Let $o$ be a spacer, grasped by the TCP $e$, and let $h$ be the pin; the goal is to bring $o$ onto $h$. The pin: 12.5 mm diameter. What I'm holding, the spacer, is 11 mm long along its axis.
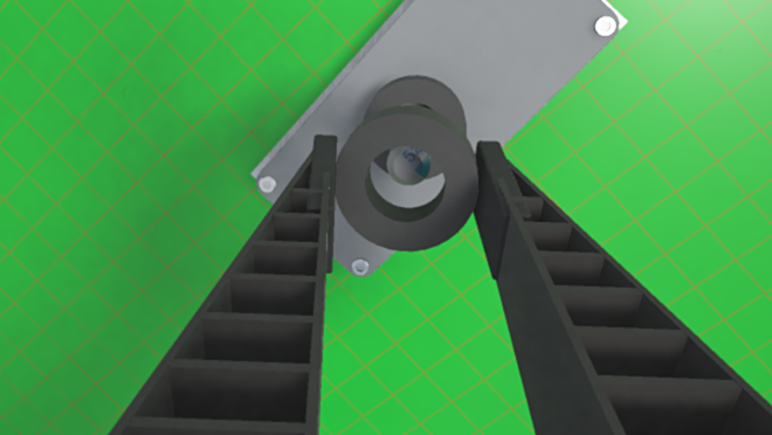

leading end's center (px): x=407, y=172
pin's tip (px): x=408, y=166
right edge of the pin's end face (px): x=423, y=169
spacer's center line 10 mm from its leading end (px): x=404, y=183
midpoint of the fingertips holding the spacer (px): x=404, y=167
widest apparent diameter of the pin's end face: 30 px
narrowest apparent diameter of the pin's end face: 28 px
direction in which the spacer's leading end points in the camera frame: [0.18, -0.26, 0.95]
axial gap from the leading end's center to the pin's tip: 10.6 mm
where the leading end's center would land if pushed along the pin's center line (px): x=409, y=161
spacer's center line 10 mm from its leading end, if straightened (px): x=405, y=182

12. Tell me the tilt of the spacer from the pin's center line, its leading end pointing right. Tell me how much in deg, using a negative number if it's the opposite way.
+1

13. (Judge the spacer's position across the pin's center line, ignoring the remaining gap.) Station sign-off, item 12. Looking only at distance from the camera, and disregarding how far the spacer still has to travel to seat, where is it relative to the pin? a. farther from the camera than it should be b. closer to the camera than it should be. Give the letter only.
b
